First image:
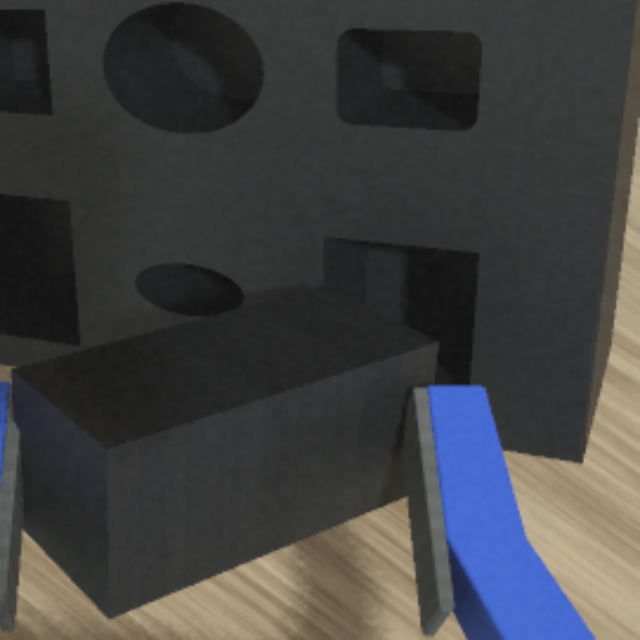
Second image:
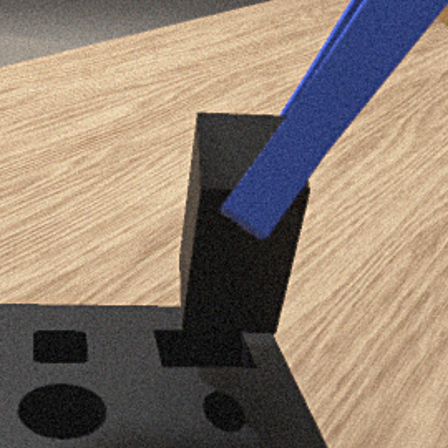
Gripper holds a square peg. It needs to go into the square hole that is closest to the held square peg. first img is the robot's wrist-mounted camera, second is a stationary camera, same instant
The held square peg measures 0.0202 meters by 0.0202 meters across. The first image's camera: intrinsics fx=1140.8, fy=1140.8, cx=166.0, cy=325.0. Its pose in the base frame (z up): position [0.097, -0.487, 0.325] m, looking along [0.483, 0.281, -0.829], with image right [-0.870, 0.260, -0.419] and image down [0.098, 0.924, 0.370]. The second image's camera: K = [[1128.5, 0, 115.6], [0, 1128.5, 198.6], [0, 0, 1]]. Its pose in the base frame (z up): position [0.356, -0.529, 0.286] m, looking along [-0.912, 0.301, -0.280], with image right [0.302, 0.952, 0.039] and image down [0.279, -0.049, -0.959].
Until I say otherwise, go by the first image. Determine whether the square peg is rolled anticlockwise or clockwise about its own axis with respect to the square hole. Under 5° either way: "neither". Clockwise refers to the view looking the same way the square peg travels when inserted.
neither
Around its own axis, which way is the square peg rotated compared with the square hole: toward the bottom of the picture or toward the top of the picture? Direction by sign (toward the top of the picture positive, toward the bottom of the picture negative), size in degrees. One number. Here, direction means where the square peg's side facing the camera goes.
-3.2
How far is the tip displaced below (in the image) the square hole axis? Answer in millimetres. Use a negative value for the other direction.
4.3
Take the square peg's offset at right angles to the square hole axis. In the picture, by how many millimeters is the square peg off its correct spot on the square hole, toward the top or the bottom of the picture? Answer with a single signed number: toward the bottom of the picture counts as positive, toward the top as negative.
+4.3 mm
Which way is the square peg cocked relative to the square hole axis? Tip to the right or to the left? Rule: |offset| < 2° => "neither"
right
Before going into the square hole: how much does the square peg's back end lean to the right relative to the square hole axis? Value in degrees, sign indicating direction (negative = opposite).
-31.4
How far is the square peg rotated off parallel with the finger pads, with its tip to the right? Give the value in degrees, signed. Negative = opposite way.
55.9
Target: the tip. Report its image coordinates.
x=370, y=385
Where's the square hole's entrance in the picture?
x=396, y=317
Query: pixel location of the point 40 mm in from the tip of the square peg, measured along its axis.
x=96, y=478
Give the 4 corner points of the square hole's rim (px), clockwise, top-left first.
x=323, y=236, x=479, y=252, x=469, y=397, x=321, y=375
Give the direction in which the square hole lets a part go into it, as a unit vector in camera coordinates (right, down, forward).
[0.42, -0.37, 0.83]
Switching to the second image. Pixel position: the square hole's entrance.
x=203, y=347
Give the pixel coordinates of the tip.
x=226, y=294
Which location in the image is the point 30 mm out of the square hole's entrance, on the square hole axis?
x=211, y=218
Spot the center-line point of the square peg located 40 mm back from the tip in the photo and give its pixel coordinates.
x=248, y=167
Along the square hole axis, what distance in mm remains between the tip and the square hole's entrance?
12.6 mm
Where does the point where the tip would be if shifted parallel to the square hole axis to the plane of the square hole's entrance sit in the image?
x=222, y=347
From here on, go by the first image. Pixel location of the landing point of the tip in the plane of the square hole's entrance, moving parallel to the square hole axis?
x=396, y=347
